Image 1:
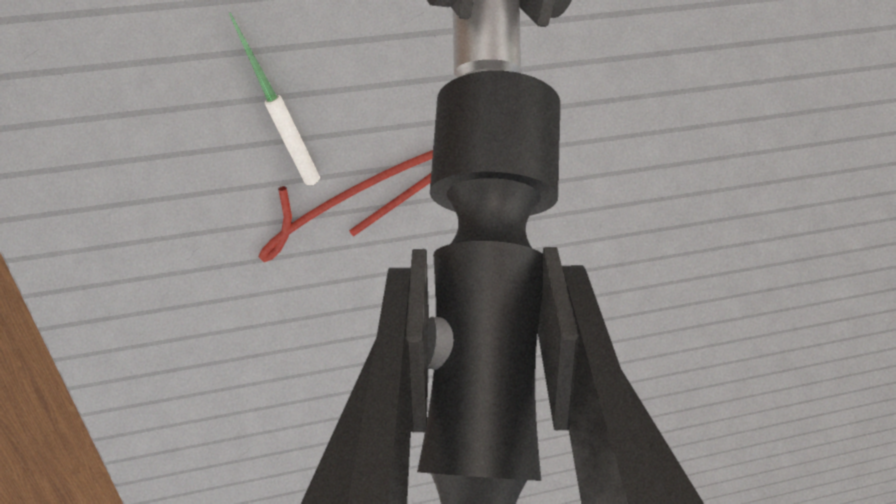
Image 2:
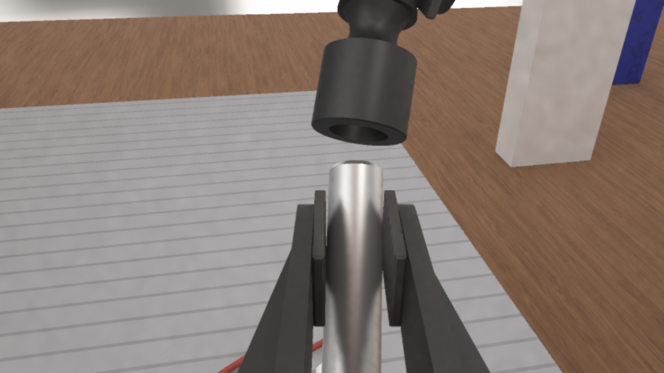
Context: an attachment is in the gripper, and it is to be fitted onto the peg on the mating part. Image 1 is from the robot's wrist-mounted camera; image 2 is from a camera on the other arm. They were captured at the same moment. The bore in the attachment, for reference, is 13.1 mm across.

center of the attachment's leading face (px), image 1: [498, 101]
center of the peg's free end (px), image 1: [487, 79]
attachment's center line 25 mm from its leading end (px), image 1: [491, 241]
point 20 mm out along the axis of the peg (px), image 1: [489, 188]
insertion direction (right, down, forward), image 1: [-0.01, -0.99, 0.13]
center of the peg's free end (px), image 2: [356, 167]
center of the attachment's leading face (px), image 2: [358, 133]
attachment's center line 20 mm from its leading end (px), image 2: [371, 47]
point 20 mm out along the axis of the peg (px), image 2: [358, 85]
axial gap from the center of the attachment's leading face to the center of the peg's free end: 6 mm
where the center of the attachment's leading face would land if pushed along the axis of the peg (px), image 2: [357, 159]
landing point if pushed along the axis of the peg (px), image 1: [497, 68]
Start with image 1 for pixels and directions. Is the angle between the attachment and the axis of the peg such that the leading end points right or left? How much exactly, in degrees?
right, 4°
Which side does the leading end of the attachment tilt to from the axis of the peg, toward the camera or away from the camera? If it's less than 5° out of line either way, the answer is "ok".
away
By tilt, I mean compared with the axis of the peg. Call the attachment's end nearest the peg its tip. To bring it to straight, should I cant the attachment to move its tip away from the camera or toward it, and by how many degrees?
Tip toward the camera, 9°
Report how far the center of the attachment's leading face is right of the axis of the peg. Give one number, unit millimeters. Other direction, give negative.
2
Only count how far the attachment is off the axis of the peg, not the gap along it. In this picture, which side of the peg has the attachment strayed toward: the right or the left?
It has strayed toward the right.
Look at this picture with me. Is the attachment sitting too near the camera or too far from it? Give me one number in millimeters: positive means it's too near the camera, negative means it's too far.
+5 mm
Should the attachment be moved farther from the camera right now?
Yes
